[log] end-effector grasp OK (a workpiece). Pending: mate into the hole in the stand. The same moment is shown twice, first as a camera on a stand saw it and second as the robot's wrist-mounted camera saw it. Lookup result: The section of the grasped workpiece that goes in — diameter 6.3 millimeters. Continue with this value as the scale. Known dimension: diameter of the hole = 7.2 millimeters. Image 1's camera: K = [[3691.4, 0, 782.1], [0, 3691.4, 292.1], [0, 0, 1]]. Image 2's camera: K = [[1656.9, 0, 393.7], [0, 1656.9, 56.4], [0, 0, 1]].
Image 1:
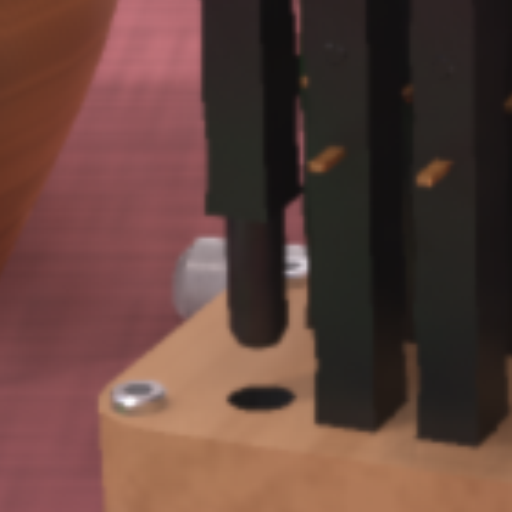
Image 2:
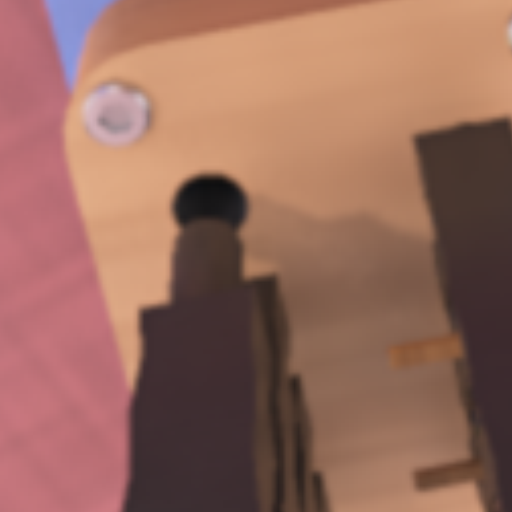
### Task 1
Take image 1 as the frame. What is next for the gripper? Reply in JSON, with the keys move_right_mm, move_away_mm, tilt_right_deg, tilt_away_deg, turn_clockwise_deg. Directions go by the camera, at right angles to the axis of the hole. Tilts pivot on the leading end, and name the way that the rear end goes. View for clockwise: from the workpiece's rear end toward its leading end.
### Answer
{"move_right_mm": 0.1, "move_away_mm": 0.0, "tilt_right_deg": 0, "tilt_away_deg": 0, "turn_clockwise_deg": 0}
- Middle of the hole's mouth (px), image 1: (261, 398)
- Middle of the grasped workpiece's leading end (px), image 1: (258, 340)
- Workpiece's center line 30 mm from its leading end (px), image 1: (250, 68)
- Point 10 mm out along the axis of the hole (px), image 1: (258, 310)
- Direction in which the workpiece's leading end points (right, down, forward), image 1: [-0.02, 0.93, 0.36]
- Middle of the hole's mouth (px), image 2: (210, 207)
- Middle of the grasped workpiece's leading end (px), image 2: (208, 241)
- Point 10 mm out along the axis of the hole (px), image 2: (208, 260)
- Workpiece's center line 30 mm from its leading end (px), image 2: (202, 443)
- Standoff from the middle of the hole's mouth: 6.6 mm
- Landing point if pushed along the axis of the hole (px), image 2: (209, 207)
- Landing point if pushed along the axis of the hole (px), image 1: (260, 398)
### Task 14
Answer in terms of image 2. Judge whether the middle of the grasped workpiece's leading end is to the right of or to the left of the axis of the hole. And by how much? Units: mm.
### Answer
Left, 0.1 mm
